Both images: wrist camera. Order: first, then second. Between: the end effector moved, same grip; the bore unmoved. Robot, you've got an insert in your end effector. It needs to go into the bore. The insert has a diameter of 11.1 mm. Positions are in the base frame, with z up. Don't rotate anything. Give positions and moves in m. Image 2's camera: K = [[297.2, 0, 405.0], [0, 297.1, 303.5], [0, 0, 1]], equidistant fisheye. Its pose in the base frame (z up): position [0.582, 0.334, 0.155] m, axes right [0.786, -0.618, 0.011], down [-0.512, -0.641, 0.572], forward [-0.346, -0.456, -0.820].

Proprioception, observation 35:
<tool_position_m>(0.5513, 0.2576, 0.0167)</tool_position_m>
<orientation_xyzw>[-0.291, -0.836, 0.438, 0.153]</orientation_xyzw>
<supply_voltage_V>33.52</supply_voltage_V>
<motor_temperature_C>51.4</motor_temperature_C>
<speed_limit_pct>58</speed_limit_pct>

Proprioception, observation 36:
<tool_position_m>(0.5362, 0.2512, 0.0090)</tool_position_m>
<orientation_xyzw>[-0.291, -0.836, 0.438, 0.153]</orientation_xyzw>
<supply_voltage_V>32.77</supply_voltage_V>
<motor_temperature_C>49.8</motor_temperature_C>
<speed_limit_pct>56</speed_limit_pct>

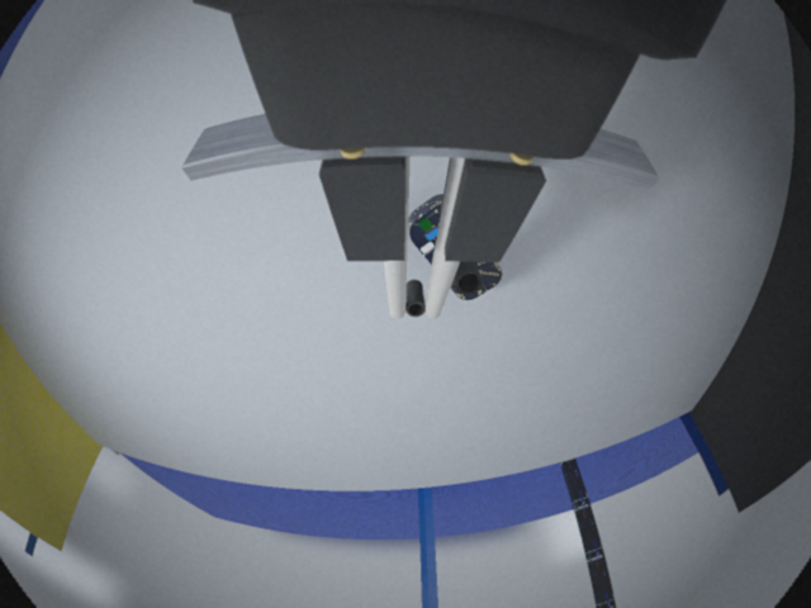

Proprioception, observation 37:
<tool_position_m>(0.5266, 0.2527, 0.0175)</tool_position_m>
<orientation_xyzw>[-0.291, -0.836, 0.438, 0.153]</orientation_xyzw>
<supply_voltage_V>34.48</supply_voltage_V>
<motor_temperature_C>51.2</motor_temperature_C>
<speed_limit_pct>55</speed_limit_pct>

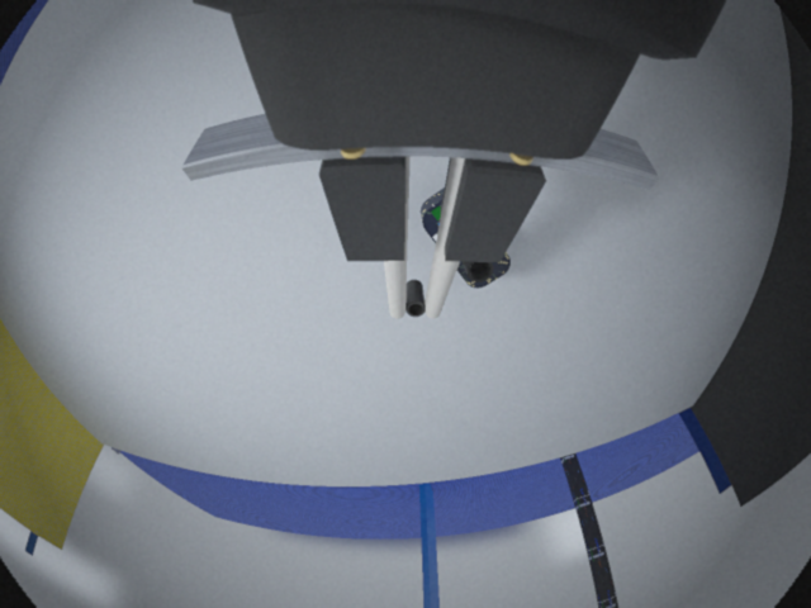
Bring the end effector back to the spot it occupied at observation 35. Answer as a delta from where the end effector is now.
(0.0247, 0.0049, -0.0008)
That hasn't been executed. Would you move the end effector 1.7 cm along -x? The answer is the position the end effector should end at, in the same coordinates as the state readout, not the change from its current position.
(0.5096, 0.2527, 0.0175)
